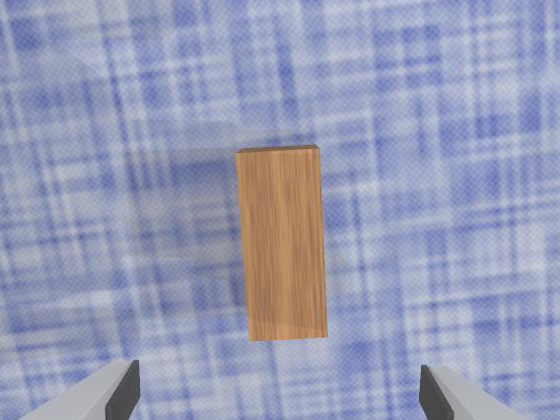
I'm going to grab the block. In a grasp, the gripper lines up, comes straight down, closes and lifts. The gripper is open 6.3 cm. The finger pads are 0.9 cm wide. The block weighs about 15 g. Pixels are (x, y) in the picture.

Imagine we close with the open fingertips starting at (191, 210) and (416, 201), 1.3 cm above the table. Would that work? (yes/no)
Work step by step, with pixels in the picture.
Way in: clear.
The fingers overlap it by 0.9 cm from their tips.
Width at the pads: 2.2 cm
Once gripped, the pads press on it about 5° from head-on.
Weight: about 15 g
Center of mass: (283, 239), 1.0 cm horizontally from the middle of where it's gripped
The pads can hold that.
Answer: yes
